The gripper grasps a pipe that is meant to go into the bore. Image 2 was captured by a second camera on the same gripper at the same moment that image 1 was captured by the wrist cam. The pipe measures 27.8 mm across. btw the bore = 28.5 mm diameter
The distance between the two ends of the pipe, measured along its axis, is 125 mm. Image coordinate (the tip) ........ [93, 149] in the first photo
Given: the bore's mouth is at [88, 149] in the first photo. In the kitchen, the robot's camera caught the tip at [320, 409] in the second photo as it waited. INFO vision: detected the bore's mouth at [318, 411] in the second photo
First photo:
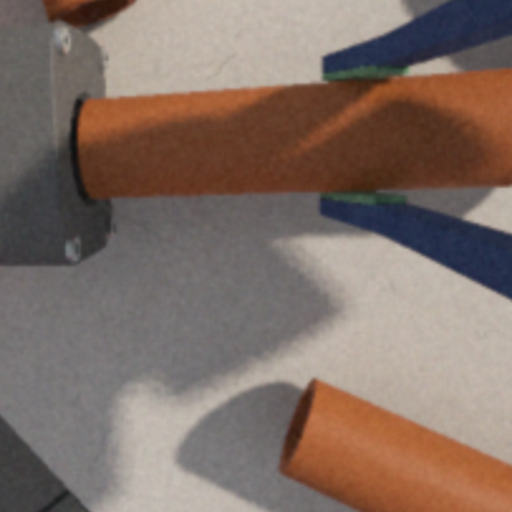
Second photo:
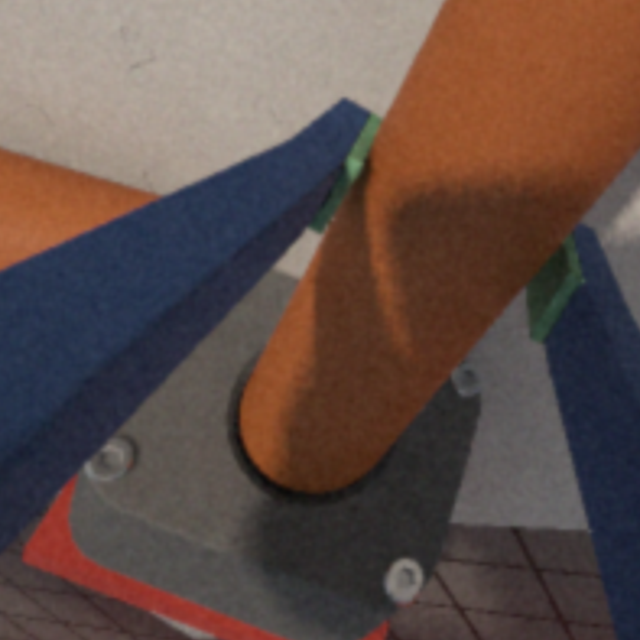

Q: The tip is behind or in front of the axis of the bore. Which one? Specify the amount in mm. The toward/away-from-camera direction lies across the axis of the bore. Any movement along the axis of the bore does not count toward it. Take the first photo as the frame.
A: 0 mm
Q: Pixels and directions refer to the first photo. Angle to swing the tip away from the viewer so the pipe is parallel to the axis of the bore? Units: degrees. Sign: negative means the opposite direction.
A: 0
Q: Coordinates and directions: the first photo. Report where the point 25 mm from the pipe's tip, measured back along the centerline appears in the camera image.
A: [182, 144]
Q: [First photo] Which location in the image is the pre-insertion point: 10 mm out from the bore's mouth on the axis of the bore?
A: [122, 147]
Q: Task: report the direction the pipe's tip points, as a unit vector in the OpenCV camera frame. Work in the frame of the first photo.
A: [-0.96, 0.03, 0.28]
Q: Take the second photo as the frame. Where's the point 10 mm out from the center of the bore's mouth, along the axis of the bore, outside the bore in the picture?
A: [333, 389]
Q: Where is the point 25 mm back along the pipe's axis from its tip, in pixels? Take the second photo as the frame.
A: [360, 348]
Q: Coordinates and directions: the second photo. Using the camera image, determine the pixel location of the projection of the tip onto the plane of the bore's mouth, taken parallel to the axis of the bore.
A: [317, 413]
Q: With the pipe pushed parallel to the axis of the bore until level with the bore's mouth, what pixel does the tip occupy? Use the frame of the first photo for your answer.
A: [87, 149]
